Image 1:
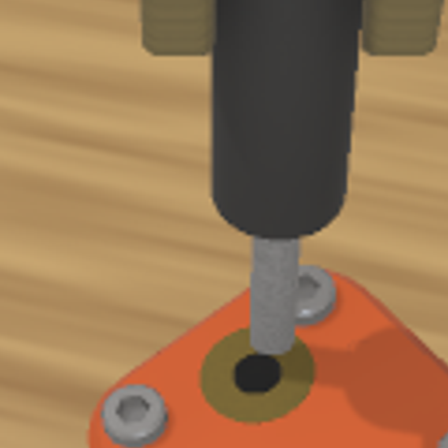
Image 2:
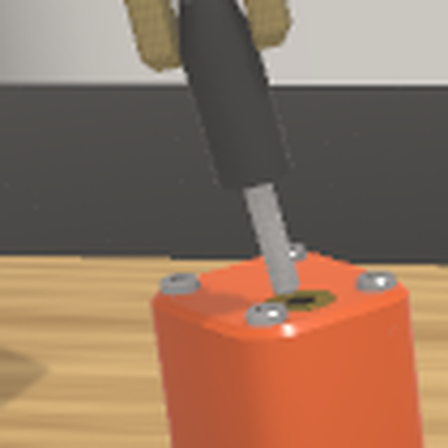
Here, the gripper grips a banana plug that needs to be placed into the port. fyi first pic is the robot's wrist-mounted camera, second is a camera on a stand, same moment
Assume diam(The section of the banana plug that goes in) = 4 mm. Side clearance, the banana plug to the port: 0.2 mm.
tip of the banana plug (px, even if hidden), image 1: (271, 342)
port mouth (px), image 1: (257, 374)
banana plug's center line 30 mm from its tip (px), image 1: (284, 68)
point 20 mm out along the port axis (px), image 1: (228, 226)
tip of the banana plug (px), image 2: (287, 291)
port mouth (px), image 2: (300, 301)
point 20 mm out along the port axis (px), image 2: (284, 166)
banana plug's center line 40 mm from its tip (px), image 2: (212, 24)
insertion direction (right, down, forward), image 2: [0.06, 0.92, 0.38]
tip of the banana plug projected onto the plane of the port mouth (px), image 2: (289, 305)
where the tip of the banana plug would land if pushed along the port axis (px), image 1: (274, 356)
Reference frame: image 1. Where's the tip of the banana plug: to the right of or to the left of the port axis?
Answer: right
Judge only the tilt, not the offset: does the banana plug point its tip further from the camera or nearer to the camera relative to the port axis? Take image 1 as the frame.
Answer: nearer
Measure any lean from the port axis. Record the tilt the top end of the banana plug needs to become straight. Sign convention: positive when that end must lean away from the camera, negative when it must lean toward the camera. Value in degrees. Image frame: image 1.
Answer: -4°
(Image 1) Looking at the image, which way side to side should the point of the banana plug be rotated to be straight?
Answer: Right
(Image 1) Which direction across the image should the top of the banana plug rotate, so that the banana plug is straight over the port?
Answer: Left
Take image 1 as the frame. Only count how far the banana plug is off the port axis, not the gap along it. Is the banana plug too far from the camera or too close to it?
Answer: Too far from the camera, by 1.5 mm.
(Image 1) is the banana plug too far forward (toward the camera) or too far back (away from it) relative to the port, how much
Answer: too far back, 1.5 mm
